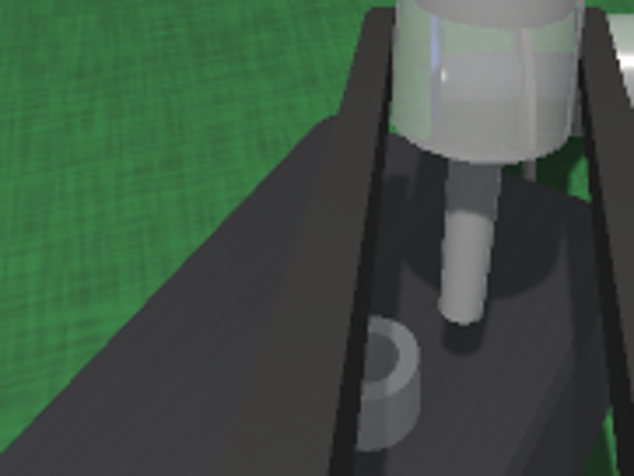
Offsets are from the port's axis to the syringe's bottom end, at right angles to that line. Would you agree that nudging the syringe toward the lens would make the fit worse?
No
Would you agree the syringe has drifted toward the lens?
No
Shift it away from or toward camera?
Toward
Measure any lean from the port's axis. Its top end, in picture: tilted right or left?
right
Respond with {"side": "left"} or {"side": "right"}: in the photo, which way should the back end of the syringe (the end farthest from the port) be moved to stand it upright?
{"side": "left"}
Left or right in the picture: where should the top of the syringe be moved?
Left
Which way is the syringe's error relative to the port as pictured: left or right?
Right
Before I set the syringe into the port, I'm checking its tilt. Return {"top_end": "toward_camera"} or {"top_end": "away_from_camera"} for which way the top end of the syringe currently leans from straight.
{"top_end": "away_from_camera"}
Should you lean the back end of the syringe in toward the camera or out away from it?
toward
